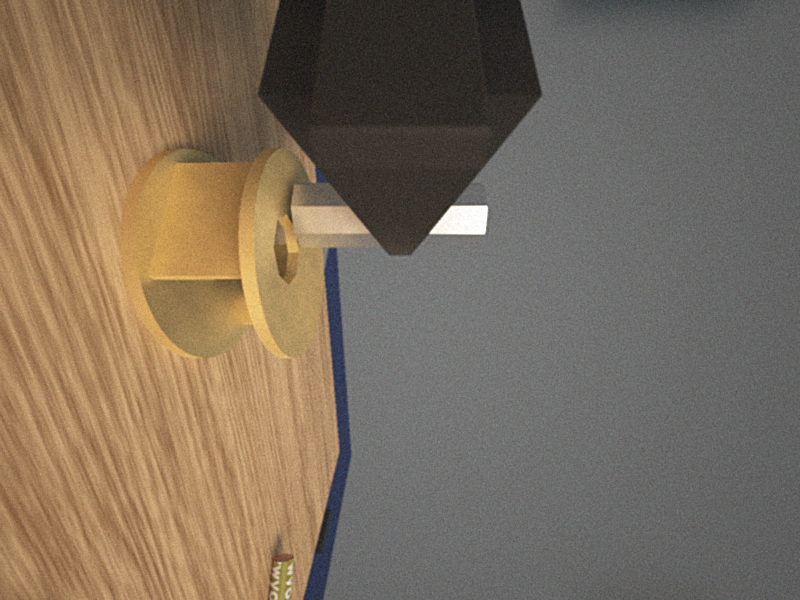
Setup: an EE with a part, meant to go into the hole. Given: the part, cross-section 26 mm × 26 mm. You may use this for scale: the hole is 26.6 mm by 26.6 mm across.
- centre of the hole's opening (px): (287, 250)
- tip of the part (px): (301, 215)
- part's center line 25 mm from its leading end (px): (358, 215)
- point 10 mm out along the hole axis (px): (311, 249)
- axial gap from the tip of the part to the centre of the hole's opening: 3.1 mm
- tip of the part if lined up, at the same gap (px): (294, 250)

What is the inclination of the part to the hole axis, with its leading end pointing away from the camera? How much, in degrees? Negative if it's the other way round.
-0.7

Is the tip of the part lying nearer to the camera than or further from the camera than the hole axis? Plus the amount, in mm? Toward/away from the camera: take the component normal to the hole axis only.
12.2 mm further

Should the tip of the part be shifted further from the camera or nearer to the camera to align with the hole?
nearer
